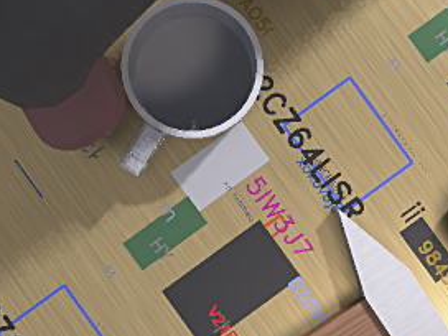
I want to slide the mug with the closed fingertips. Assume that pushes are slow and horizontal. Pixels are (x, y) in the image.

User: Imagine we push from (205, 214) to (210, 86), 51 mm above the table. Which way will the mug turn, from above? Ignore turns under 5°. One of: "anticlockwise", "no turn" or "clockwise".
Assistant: anticlockwise
